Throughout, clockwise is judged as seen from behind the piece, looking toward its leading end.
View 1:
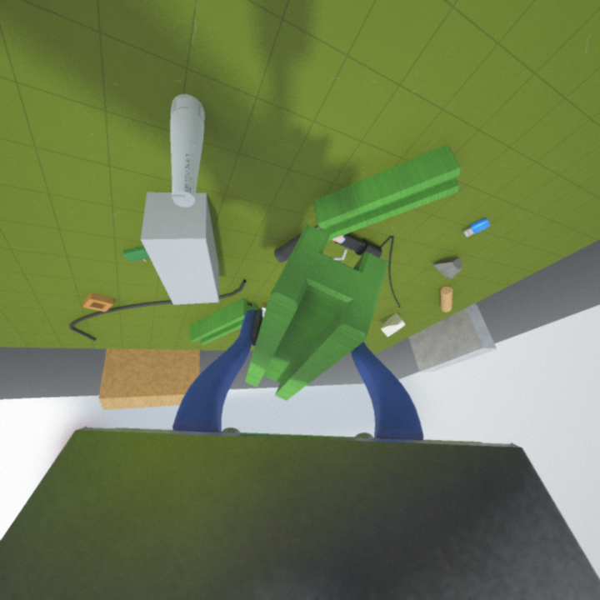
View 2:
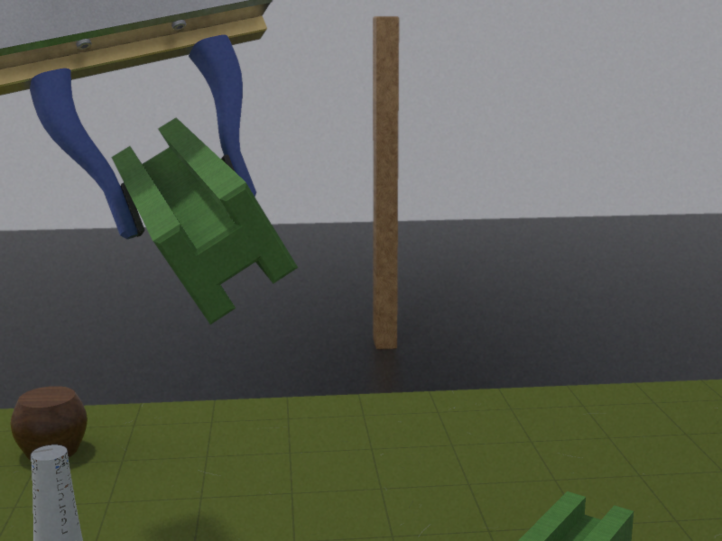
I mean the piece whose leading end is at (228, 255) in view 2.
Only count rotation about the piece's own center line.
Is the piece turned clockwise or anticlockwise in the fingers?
clockwise
